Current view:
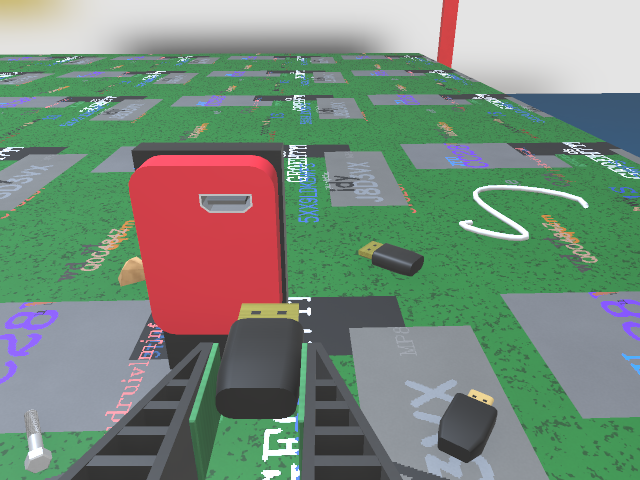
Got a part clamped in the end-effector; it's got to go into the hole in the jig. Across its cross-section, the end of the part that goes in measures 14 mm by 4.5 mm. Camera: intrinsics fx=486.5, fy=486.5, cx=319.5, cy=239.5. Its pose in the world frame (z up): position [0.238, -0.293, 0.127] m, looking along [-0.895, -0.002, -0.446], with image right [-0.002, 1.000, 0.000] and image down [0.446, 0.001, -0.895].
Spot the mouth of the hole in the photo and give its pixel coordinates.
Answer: (226, 203)

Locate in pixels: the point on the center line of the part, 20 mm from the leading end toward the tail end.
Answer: (262, 364)

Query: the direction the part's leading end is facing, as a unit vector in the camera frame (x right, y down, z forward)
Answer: [0.00, -0.43, 0.90]

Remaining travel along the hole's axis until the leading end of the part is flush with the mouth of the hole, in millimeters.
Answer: 33.8 mm

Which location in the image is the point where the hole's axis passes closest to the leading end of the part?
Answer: (200, 258)

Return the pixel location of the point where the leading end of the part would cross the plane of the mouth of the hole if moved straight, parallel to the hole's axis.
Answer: (281, 247)

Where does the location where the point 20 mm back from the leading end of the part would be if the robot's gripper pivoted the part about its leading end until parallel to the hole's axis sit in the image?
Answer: (262, 365)

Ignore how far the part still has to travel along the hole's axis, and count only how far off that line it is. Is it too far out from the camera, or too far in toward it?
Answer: Too far out from the camera, 9.1 mm.

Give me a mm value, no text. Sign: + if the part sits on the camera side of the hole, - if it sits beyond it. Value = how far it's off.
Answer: -9.1

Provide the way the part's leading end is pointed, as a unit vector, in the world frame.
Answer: [-1.00, 0.00, -0.02]

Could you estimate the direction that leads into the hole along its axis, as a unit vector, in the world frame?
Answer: [-1.00, 0.00, 0.00]

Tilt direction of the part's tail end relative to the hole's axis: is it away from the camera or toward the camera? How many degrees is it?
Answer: 1° toward
